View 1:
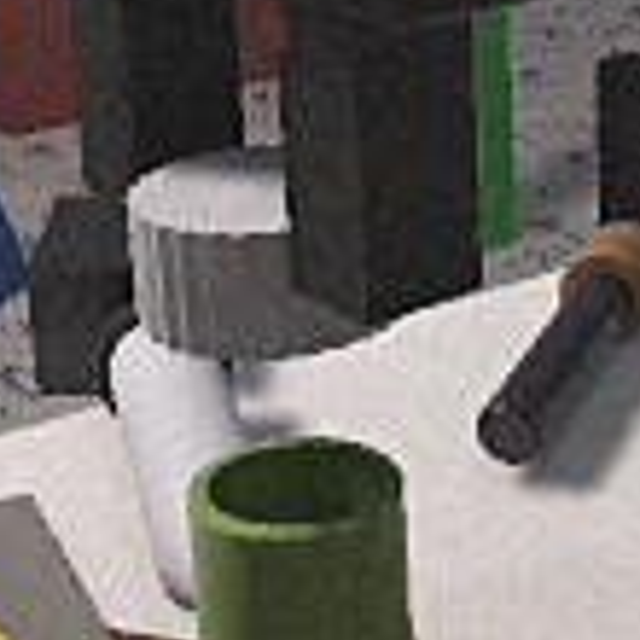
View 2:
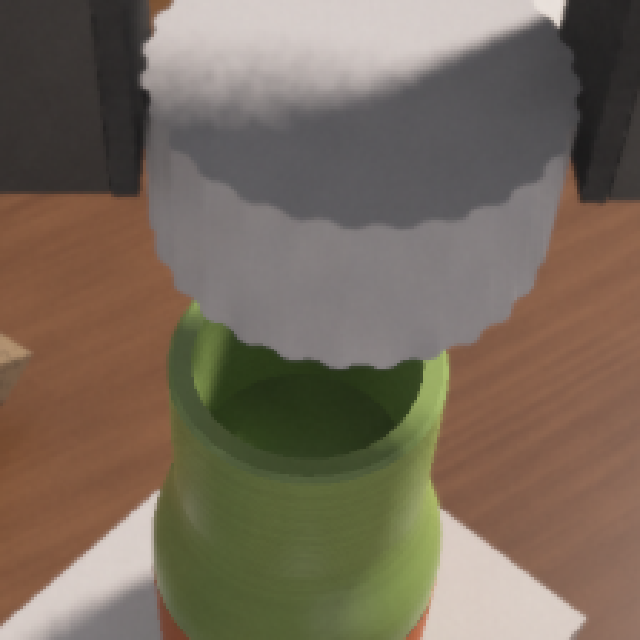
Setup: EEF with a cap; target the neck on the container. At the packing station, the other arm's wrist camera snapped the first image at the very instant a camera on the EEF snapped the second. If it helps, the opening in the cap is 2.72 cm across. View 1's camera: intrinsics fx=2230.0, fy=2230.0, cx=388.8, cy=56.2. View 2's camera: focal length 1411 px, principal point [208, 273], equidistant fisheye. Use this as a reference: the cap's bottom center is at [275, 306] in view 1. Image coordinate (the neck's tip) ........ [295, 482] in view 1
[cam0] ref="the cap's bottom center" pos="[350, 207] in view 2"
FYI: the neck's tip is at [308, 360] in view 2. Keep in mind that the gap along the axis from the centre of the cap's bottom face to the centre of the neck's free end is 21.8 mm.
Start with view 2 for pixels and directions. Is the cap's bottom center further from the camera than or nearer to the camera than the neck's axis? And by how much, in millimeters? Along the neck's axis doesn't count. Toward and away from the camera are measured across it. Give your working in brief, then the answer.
View 2: bottom at [350, 207], neck at [308, 360]
View 1: bottom at [275, 306], neck at [295, 482]
Let g be the gap along the axis, d the offset away from view 2's camera, and s the offset to the right in view 2
s ≈ 2.7 mm
In view 2 it looks 12.5 mm out along the axis: 0.59 g + 0.81 d - 0.01 s = 12.5
In view 1 it looks 20.7 mm out along the axis: 0.9 g - 0.21 d + 0.39 s = 20.7
Solving: g = 21.7 mm, d = -0.4 mm
Answer: nearer, 0.4 mm

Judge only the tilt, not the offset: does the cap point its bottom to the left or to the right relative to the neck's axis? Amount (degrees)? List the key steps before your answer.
Bottom at [350, 207]
10 mm back along its center line: [358, 116]
If it were straight, that would be at [357, 118]
The difference has a component of 1.4 px to the right
At about 13.26 px/mm, that's 1.4 / 13.26 = 0.1 mm
Its tail end leans asin(0.1 / 10) = 1° that way, so its bottom points to the left
Answer: left, 1°

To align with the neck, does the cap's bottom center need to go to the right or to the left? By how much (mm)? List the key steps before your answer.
Bottom at [350, 207], neck at [308, 360]
Gap along the axis ≈ 21.8 mm
Pushed straight on, it lands at [336, 365]
Its miss has a component of 29.0 px to the right
Scale that way ≈ 10.79 px/mm
Offset = 29.0 / 10.79 = 2.7 mm
Answer: left, 2.7 mm

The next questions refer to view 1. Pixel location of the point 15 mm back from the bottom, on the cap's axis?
[264, 187]

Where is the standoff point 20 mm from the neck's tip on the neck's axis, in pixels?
[284, 328]

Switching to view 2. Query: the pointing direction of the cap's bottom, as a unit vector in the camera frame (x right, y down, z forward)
[0.01, 0.65, 0.76]

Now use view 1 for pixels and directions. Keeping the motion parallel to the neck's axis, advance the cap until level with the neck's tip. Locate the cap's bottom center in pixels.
[286, 474]
